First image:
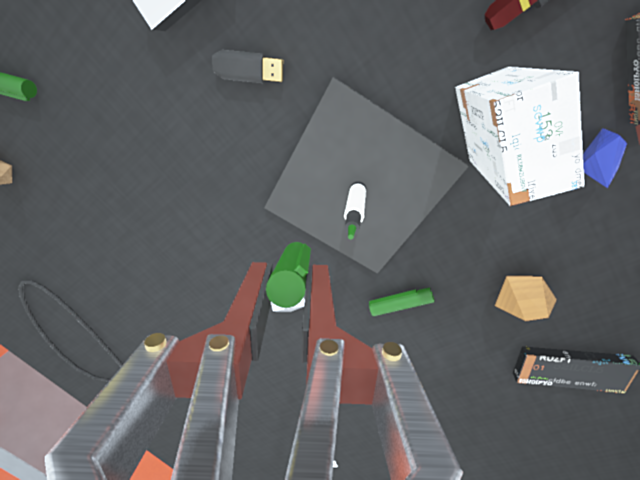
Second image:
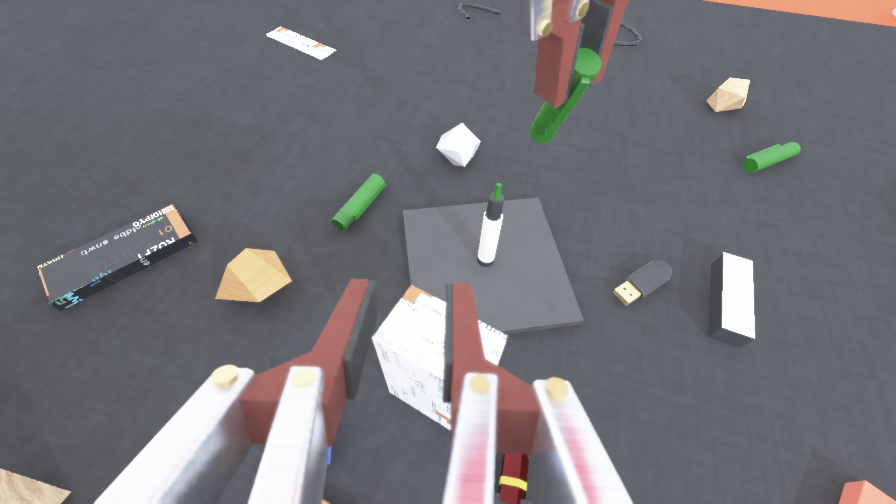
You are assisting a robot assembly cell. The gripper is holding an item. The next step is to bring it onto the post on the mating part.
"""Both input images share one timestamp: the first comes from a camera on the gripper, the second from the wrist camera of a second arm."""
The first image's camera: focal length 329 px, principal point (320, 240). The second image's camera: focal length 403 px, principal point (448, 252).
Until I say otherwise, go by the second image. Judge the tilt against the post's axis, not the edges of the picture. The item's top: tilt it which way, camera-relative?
Away from the camera.
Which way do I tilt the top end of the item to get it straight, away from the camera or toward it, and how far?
Away from the camera, 19 degrees
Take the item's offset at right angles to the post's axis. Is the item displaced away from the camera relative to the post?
Yes
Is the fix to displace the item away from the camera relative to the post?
No
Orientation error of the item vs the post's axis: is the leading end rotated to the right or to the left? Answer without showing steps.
Left
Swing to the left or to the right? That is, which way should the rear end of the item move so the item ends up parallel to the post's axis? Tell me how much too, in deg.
10 deg left
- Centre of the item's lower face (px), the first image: (296, 254)
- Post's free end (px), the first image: (350, 237)
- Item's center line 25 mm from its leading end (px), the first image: (292, 268)
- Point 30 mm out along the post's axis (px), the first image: (345, 268)
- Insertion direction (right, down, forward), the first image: [0.15, -0.48, 0.86]
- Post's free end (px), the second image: (499, 184)
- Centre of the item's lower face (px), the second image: (540, 133)
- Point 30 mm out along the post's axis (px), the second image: (507, 139)
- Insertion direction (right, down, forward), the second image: [-0.02, 0.57, 0.82]
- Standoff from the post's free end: 23 mm
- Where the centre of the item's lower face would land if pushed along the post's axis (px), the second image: (531, 167)
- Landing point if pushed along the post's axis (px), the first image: (306, 231)
